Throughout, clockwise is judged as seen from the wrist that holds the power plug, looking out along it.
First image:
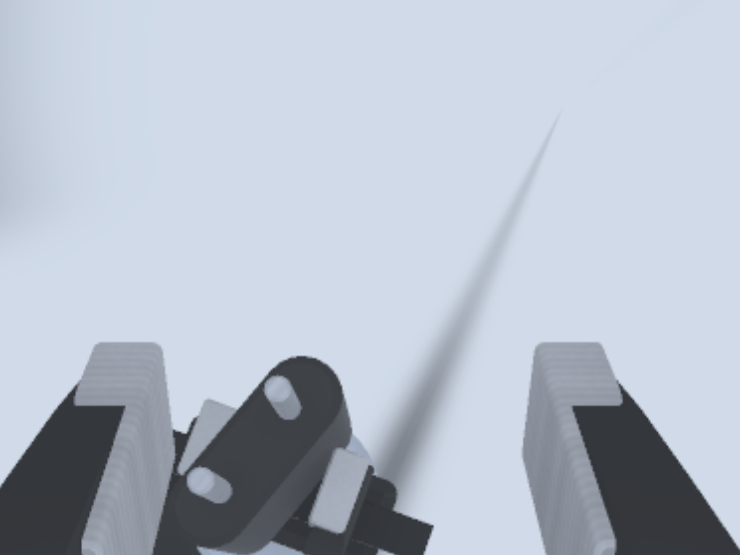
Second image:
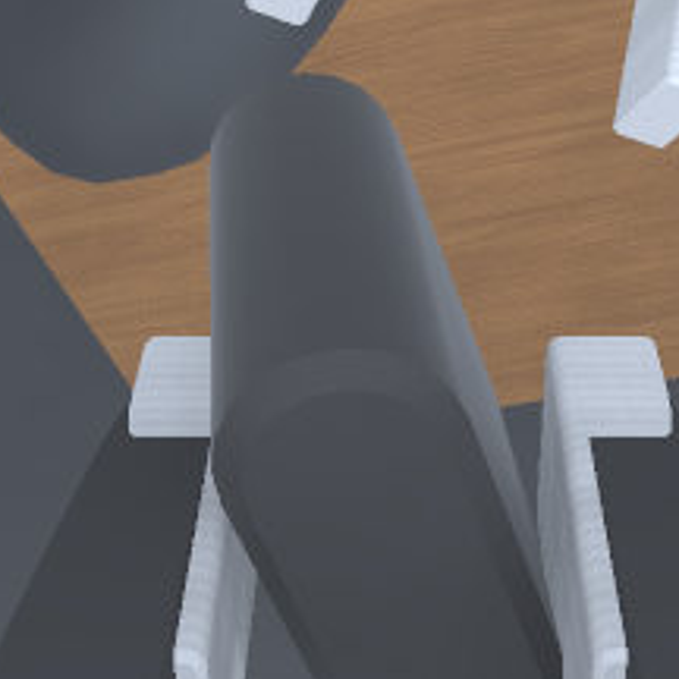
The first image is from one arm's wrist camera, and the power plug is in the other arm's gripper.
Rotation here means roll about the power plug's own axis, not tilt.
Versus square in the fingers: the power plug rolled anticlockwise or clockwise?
Anticlockwise
